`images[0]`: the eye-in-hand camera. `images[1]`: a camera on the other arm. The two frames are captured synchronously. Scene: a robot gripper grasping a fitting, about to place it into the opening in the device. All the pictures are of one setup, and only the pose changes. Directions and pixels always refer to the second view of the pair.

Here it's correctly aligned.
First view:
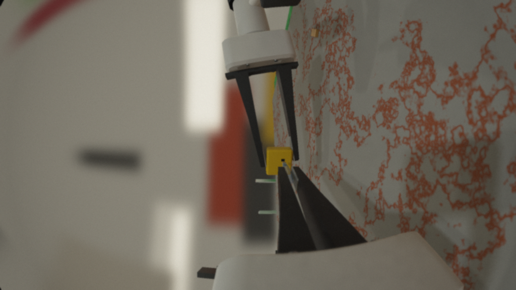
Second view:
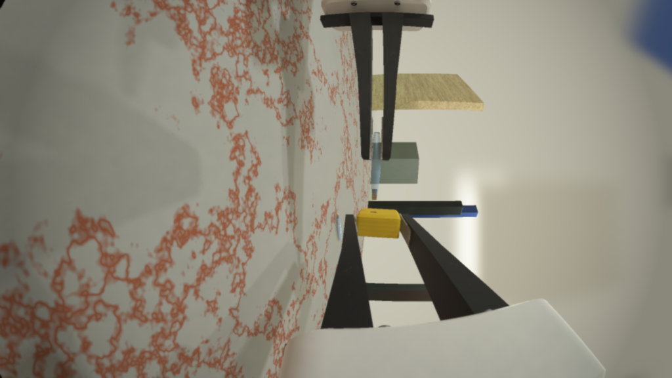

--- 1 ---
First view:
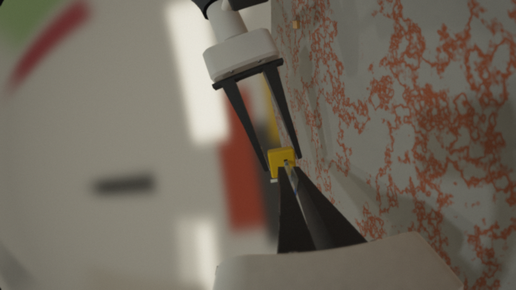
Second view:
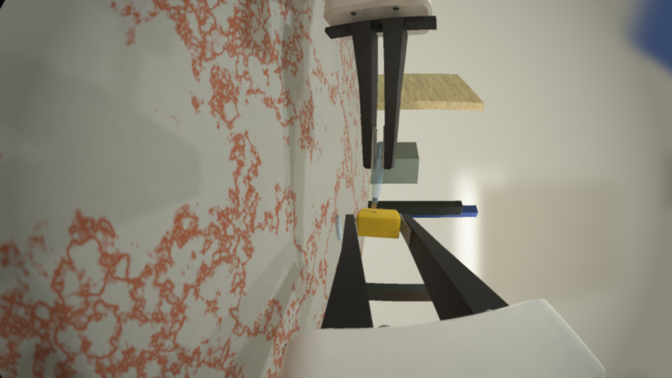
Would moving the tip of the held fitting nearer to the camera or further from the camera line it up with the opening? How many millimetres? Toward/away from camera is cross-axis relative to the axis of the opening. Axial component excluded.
0.0 mm
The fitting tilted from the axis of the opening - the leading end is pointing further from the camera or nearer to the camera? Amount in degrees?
Nearer, 2°
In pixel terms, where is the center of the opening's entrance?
(373, 212)

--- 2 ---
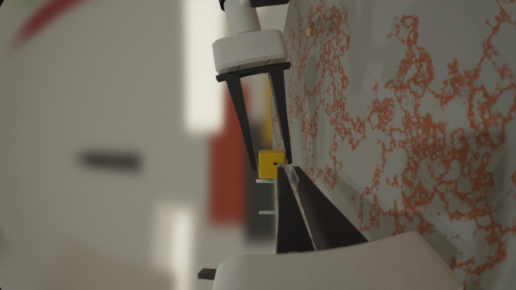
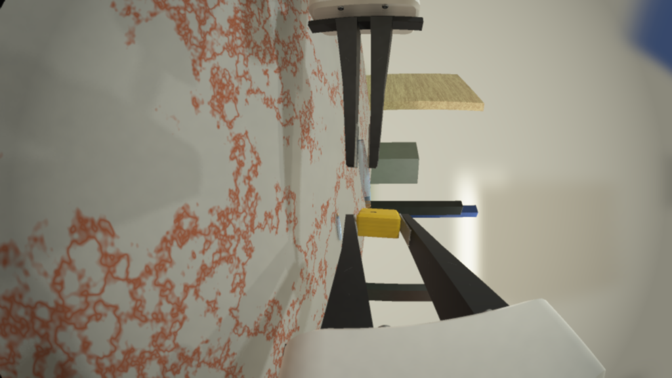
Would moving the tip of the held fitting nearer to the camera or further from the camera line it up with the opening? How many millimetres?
Further, 1.6 mm
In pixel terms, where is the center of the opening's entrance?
(373, 212)

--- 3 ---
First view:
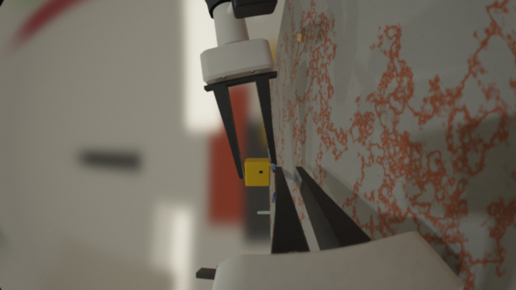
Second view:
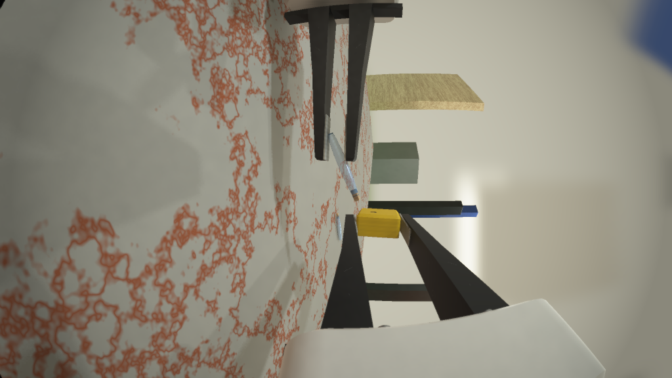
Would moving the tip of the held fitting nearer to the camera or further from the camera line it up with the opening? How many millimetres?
Further, 13.4 mm
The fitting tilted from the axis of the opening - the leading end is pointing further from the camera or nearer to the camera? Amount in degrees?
Nearer, 1°
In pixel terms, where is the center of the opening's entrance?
(373, 212)
